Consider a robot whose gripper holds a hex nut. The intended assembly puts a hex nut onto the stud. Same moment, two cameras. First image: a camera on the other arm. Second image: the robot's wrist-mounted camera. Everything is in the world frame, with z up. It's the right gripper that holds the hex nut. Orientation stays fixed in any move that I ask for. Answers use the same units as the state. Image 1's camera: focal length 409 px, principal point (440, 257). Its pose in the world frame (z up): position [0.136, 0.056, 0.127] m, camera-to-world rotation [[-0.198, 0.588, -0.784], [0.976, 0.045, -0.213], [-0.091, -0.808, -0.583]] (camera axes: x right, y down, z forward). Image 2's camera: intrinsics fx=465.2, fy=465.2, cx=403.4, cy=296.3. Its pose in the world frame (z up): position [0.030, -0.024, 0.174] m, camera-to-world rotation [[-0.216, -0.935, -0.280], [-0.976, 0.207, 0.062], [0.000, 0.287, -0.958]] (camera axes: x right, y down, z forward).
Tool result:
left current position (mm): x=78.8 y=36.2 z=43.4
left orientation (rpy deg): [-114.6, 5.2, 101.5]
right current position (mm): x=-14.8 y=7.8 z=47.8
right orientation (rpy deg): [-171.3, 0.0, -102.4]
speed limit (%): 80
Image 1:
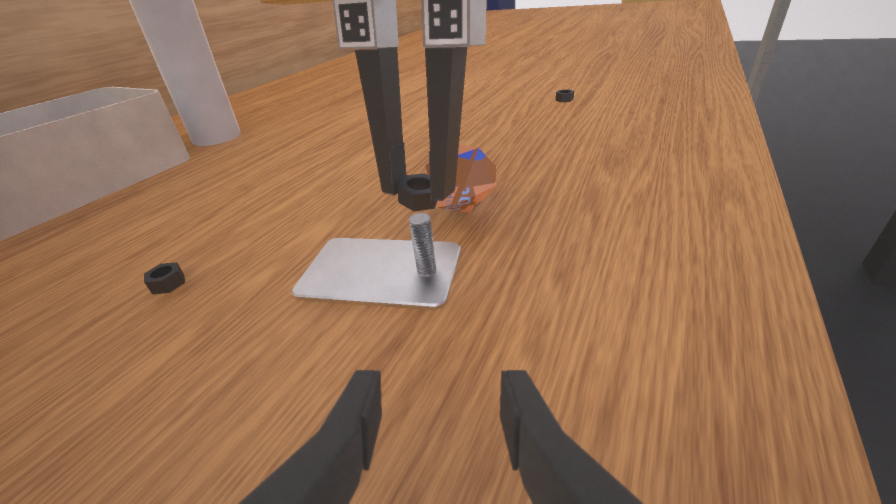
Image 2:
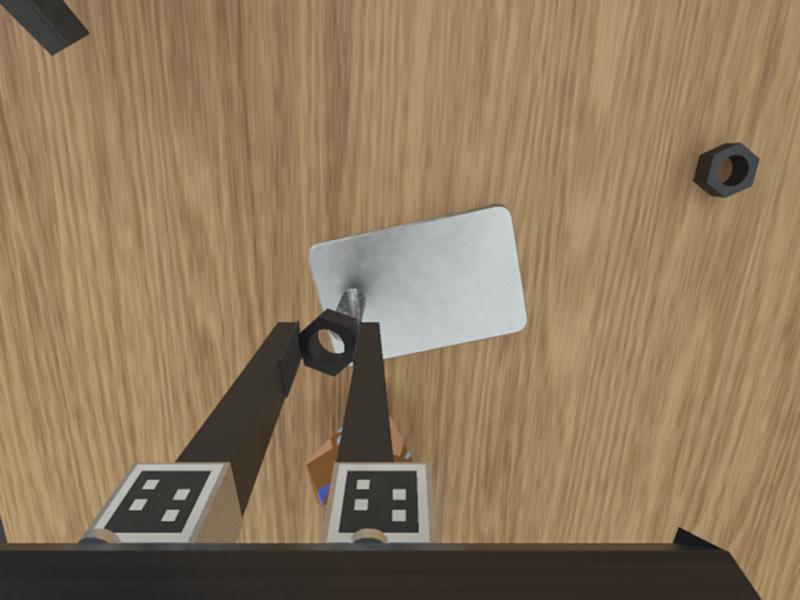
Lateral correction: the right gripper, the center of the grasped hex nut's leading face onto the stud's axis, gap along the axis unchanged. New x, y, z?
x=-15.9 y=6.6 z=47.8
